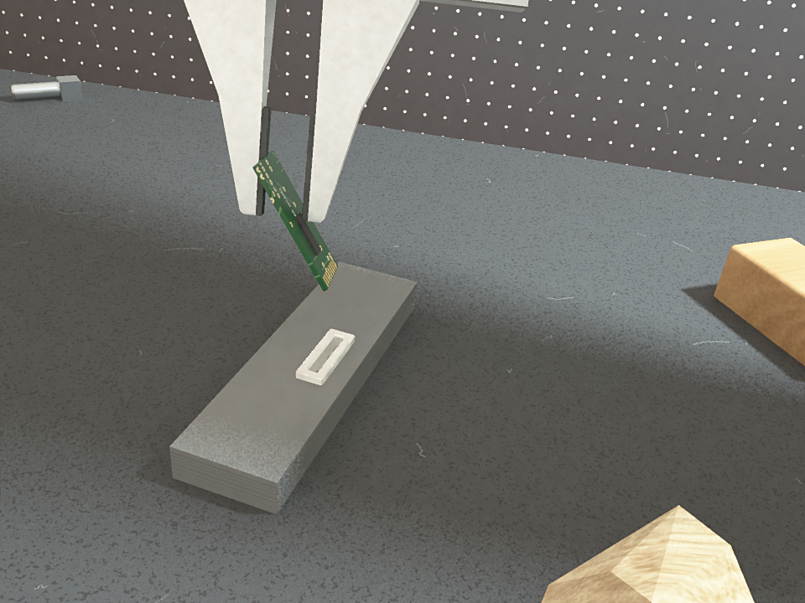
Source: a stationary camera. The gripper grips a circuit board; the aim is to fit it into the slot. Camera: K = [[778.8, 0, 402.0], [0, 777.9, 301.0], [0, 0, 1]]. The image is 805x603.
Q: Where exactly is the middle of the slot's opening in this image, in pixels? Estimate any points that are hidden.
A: [326, 352]

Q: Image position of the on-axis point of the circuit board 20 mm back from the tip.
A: [300, 224]

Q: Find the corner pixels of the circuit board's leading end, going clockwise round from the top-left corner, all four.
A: [334, 268], [338, 266], [327, 289], [323, 291]

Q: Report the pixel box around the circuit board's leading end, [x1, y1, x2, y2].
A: [323, 266, 338, 291]

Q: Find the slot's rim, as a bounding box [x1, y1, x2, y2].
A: [307, 334, 343, 371]

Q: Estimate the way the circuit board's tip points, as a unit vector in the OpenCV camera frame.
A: [0.45, 0.84, 0.32]

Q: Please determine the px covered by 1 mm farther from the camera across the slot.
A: 1.7

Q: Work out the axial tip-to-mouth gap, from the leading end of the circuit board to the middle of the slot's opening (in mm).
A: 29

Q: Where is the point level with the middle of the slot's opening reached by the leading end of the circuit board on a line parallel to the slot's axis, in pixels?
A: [327, 350]

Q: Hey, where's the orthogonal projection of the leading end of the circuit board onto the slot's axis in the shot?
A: [329, 280]

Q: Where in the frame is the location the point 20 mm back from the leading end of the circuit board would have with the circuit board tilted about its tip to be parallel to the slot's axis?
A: [333, 223]

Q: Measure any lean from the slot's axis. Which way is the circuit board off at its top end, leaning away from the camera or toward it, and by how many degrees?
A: Away from the camera, 14°

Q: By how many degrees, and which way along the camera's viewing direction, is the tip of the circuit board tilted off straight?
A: 14° toward the camera

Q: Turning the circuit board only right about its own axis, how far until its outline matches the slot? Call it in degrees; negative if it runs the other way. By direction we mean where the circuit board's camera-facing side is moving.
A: -16

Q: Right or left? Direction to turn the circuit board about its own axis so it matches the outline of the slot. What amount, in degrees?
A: 16 deg left

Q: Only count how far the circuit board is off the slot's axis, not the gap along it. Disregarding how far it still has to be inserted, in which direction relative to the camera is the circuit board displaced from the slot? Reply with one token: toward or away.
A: away

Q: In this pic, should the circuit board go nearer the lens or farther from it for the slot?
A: Nearer
